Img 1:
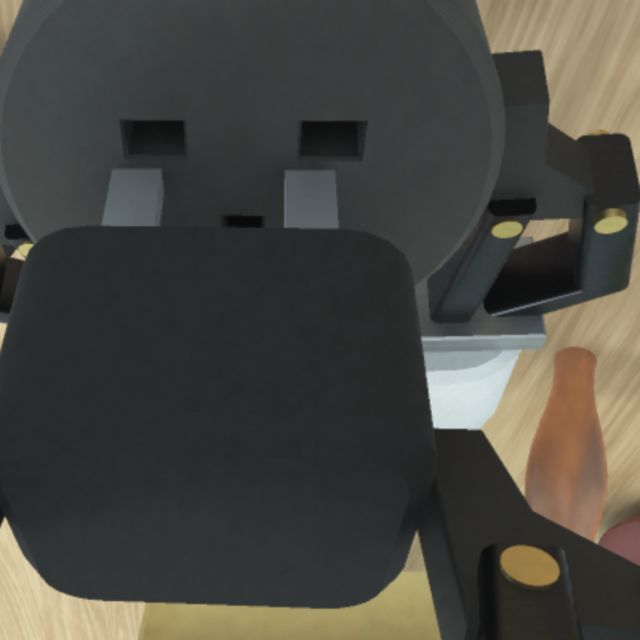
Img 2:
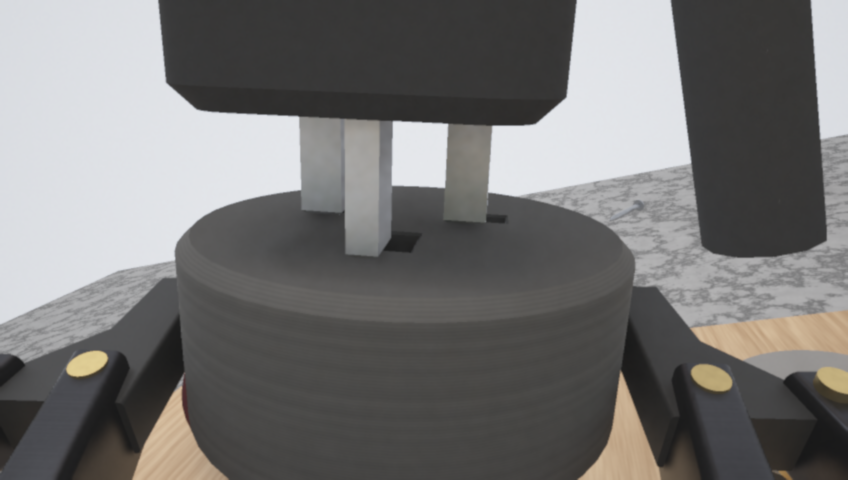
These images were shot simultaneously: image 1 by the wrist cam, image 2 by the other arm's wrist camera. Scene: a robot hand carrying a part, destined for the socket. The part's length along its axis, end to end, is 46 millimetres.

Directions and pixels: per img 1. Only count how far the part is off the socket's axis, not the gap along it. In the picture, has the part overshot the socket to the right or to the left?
It has overshot to the left.
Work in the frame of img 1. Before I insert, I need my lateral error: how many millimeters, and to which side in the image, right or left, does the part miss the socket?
2 mm, left
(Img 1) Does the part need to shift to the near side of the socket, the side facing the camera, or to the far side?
near
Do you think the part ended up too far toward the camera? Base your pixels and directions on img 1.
No
